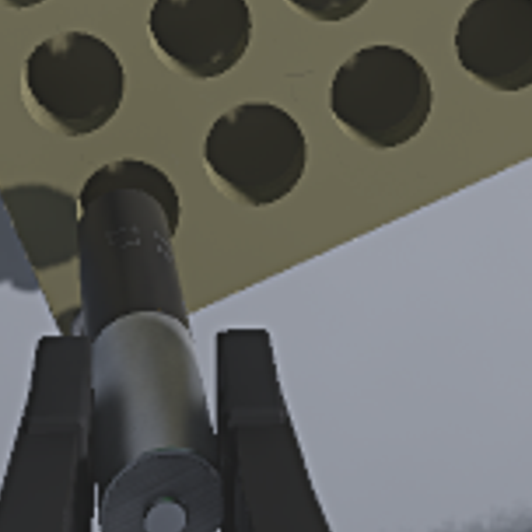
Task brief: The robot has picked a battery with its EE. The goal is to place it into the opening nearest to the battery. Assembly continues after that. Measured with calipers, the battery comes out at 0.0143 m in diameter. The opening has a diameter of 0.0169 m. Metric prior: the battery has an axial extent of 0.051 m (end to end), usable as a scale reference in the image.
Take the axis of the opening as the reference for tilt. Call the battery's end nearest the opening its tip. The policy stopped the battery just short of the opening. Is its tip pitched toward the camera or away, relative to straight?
Its tip is pitched toward the camera.
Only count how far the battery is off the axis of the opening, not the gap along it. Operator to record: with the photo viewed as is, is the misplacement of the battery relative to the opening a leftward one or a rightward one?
Leftward
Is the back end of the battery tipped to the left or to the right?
right
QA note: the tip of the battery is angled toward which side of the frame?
Left
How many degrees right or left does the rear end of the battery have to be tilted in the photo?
6.7° left.
